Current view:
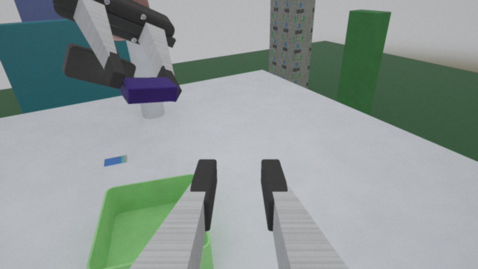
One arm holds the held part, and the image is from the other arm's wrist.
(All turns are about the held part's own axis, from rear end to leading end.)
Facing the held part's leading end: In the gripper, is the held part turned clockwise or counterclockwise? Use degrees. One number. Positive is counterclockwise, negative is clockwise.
17

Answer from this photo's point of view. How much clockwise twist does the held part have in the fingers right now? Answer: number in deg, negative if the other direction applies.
-17
